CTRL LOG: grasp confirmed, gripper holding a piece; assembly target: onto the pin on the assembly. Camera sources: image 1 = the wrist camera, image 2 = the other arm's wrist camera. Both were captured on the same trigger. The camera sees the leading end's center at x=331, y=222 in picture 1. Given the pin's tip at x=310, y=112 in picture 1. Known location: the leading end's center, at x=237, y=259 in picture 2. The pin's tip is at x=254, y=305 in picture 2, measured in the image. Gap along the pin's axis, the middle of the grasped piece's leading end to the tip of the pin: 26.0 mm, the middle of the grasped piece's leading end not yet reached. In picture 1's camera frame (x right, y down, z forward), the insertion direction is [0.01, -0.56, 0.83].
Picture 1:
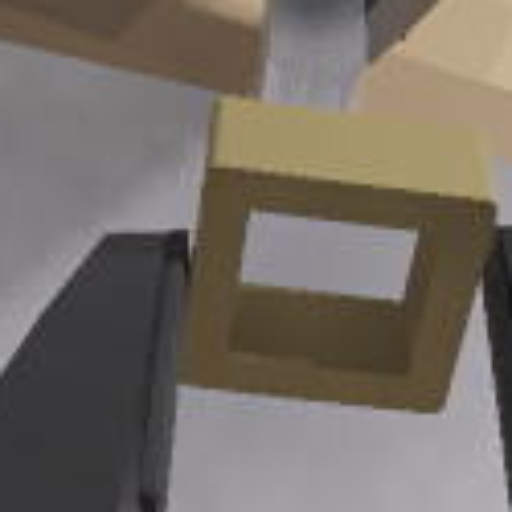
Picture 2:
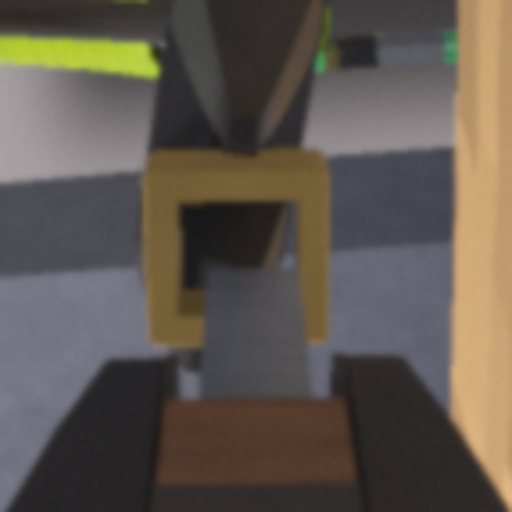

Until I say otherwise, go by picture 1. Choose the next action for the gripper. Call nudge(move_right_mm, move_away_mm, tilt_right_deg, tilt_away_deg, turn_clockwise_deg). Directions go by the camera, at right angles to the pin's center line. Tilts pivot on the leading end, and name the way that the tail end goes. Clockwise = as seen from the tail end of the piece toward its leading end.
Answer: nudge(-2.3, 2.2, 0, 0, 0)
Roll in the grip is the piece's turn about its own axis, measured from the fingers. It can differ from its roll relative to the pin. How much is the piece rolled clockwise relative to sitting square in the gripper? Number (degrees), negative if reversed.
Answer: 10
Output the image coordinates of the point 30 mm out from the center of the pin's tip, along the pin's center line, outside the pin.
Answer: x=309, y=261
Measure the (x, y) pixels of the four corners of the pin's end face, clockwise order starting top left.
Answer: x=281, y=78, x=351, y=87, x=339, y=145, x=271, y=136
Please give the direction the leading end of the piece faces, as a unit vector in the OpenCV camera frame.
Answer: [0.01, -0.56, 0.83]
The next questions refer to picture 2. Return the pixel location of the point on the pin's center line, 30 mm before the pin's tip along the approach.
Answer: x=253, y=240
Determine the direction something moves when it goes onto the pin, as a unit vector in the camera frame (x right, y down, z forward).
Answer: [0.00, 0.32, -0.95]
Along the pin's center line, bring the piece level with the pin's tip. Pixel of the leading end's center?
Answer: x=235, y=319
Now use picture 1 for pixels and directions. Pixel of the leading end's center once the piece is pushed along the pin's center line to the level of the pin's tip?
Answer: x=329, y=96
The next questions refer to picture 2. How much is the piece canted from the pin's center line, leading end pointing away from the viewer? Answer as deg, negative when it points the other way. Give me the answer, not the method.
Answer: 0
